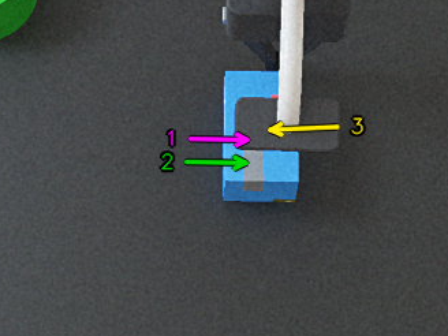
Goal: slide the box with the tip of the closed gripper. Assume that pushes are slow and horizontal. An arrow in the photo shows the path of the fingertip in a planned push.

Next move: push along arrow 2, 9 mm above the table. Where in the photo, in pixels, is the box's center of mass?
(259, 136)

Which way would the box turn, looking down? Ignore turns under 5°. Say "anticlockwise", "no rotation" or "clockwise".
anticlockwise
